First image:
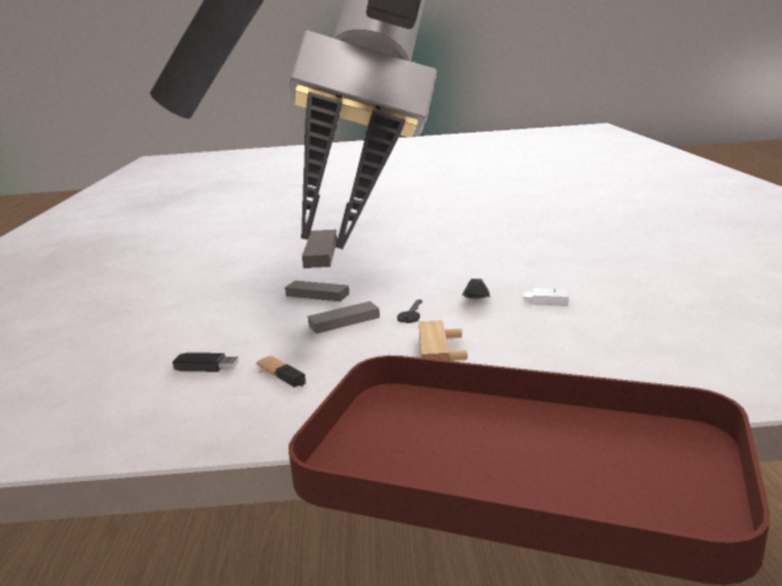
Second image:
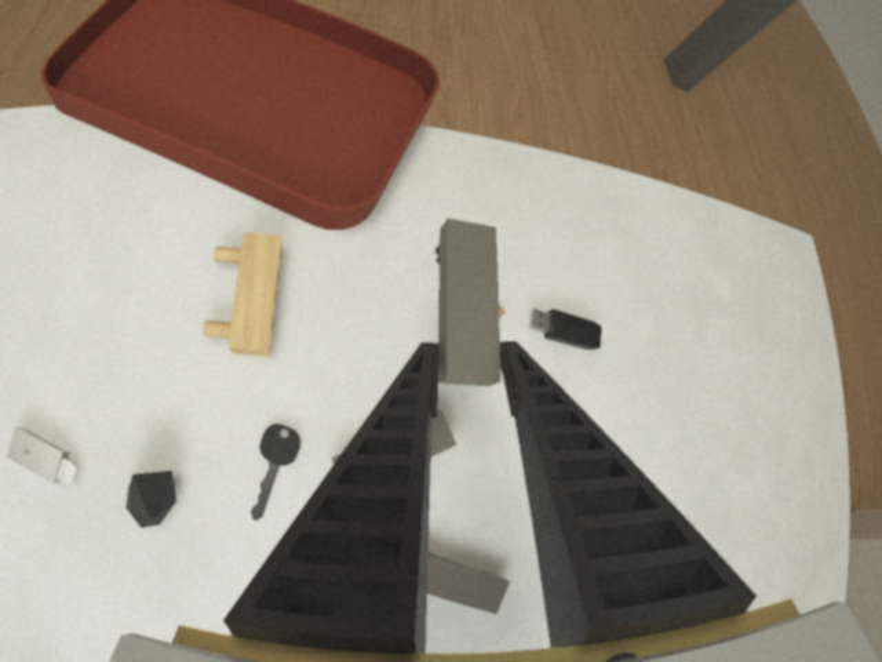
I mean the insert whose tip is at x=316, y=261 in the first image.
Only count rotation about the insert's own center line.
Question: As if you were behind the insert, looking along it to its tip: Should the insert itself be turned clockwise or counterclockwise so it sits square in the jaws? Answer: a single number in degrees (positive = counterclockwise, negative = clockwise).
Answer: 20

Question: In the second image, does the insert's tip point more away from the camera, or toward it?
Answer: Away

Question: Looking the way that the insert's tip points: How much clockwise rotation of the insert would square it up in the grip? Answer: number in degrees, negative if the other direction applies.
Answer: -20
